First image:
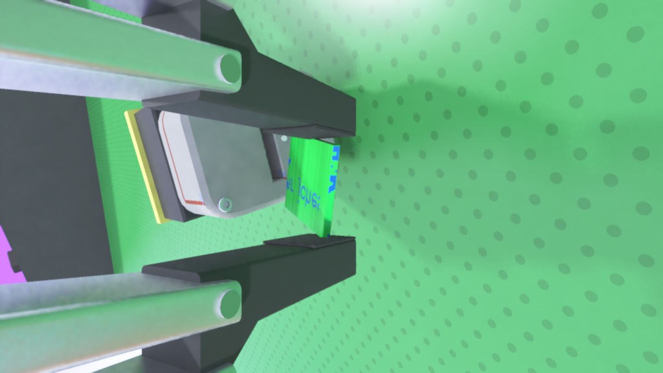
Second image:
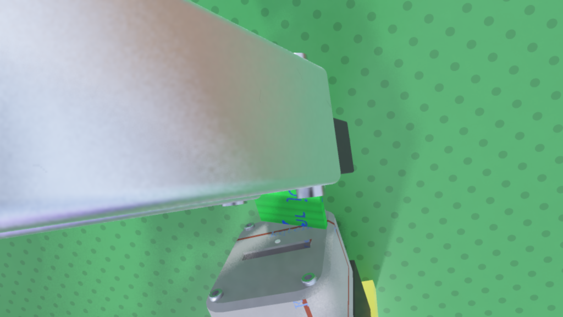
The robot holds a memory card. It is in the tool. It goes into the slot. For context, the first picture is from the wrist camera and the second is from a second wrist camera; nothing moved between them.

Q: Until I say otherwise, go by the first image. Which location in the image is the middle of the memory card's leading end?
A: [290, 169]
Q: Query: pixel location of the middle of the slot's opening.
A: [269, 141]
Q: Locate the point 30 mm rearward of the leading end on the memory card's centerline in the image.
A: [328, 191]
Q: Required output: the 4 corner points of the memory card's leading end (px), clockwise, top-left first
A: [291, 131], [297, 132], [290, 206], [284, 206]
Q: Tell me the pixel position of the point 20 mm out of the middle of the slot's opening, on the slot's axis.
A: [301, 136]
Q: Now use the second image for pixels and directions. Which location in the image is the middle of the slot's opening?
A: [275, 250]
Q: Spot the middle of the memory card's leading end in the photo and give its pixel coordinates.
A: [293, 223]
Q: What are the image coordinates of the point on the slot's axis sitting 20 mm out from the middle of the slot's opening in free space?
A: [255, 201]
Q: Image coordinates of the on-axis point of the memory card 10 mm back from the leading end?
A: [287, 201]
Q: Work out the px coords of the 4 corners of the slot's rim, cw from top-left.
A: [243, 253], [310, 240], [309, 246], [240, 260]
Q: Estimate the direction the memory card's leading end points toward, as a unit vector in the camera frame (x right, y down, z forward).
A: [0.21, 0.82, 0.52]
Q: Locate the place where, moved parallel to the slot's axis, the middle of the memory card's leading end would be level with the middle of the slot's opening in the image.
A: [301, 244]
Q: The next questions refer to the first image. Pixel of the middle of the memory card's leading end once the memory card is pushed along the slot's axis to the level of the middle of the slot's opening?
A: [277, 170]
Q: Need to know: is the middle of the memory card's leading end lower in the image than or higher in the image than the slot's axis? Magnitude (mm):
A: Lower, 9.7 mm
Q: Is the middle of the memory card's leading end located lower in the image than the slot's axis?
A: Yes
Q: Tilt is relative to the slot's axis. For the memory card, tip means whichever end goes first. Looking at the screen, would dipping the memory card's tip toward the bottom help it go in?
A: Yes
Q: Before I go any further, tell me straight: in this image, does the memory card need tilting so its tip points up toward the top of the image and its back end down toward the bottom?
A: No
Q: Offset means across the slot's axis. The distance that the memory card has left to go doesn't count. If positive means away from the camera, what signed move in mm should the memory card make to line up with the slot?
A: -1.5 mm
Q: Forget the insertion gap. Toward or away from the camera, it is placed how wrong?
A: Too far away from the camera
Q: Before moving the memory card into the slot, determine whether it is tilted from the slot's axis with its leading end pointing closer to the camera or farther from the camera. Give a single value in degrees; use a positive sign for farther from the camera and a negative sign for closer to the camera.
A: 13
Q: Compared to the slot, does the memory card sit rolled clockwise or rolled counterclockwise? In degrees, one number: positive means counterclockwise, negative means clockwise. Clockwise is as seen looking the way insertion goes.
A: -16
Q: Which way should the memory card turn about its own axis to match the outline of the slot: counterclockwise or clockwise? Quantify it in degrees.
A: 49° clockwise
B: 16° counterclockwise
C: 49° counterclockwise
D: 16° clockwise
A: B
